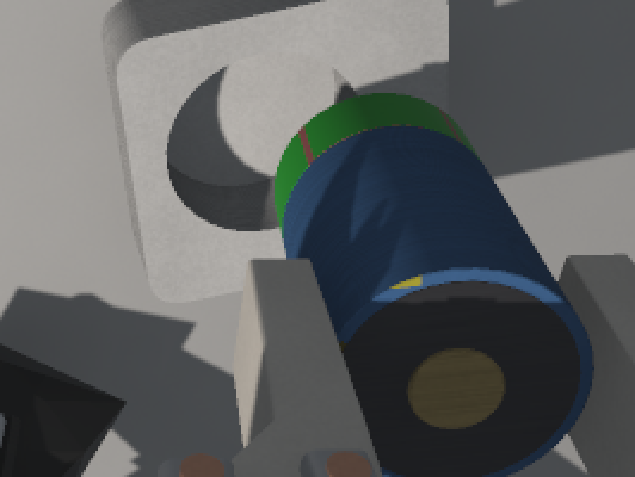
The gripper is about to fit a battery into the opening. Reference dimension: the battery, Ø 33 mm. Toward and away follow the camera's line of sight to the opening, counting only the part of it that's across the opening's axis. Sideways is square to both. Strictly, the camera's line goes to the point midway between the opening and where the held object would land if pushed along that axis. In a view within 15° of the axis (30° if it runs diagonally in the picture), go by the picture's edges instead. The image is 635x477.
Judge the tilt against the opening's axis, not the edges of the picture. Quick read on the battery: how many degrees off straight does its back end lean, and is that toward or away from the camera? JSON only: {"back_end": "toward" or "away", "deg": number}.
{"back_end": "toward", "deg": 10}

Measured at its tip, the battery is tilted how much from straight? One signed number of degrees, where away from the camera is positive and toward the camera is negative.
+10°

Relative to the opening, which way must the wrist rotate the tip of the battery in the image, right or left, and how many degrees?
Left, 5 degrees

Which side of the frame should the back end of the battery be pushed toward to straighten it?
Right

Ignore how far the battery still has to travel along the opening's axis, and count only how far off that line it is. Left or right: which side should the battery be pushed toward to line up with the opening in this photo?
left

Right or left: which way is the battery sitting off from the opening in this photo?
right

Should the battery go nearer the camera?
Yes

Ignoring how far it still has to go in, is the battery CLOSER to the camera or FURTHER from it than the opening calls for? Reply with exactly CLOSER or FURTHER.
FURTHER
